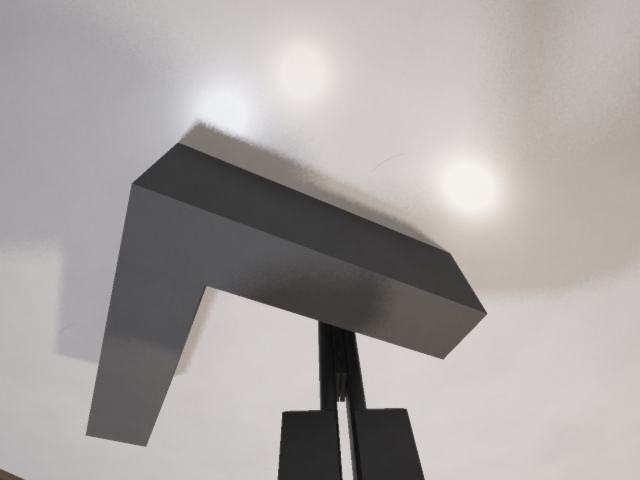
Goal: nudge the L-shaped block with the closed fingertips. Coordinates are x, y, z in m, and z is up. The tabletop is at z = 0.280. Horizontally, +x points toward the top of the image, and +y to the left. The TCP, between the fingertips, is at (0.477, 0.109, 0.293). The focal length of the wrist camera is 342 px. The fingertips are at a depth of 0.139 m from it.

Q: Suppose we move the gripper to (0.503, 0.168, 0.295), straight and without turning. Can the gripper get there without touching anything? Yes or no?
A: No

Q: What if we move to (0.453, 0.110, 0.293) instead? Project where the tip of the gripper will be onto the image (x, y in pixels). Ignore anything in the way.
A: (331, 361)

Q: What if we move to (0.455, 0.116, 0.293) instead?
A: (316, 358)
